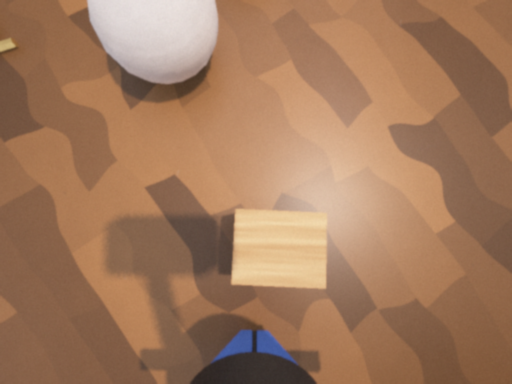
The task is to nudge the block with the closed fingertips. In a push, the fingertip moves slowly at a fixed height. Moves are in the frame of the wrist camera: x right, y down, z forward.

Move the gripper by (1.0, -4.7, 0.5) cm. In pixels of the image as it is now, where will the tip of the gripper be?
(270, 261)

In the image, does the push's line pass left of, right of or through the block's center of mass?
Through it

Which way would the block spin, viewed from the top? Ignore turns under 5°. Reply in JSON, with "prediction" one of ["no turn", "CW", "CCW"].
{"prediction": "no turn"}

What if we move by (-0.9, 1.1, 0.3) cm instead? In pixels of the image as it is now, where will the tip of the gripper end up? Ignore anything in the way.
(240, 353)
